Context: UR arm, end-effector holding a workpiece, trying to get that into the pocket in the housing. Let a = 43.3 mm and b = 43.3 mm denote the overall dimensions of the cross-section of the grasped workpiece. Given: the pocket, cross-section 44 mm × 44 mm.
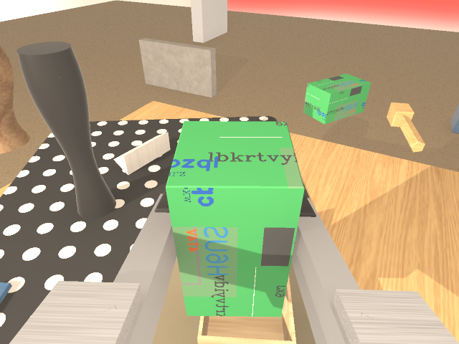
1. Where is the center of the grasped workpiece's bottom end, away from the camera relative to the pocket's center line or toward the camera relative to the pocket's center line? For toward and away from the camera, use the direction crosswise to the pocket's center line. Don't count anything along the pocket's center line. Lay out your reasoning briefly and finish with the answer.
Leading end at (234, 276), pocket at (247, 296)
Gap along the axis ≈ 15.8 mm
Pushed straight in, it lands at (233, 293)
Its miss has a component of 2.3 px away from the camera
Scale that way ≈ 1.67 px/mm
Offset = 2.3 / 1.67 = 1.4 mm
So: away
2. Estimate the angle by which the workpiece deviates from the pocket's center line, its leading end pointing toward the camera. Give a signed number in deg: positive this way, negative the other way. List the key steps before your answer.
Leading end at (234, 276)
50 mm back along its center line: (234, 204)
If it were straight, that would be at (235, 203)
The difference has a component of 1.3 px toward the camera
At about 1.61 px/mm, that's 1.3 / 1.61 = 0.8 mm
Its rear end leans asin(0.8 / 50) = 1° that way, so its leading end points away from the camera
So: -1
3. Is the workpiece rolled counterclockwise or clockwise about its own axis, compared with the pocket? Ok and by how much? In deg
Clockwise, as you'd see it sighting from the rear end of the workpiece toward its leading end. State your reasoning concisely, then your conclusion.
Across its leading end, its midline runs from (193, 275) to (275, 276)
Matched to the pocket, that would run from (193, 274) to (275, 278)
So it's rolled about 2° counterclockwise
So: counterclockwise, 2 degrees
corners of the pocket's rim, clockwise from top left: (211, 261), (284, 265), (292, 341), (201, 335)
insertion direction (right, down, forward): [0.00, 0.81, 0.59]
